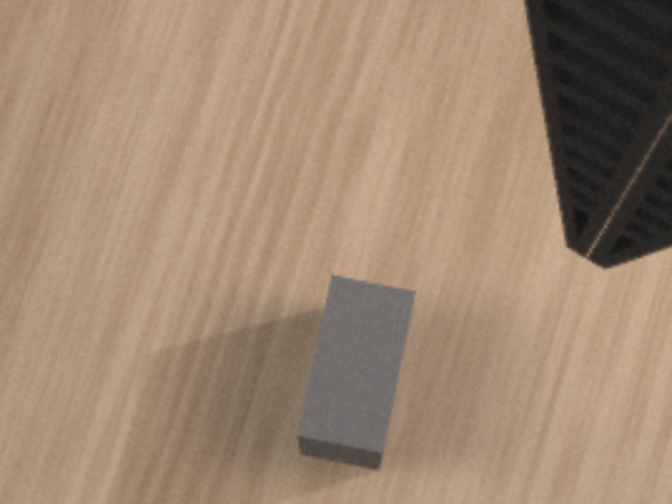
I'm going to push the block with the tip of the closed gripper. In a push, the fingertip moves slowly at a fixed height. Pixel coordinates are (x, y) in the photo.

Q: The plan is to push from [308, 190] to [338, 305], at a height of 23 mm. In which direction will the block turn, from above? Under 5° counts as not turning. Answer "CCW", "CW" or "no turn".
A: no turn
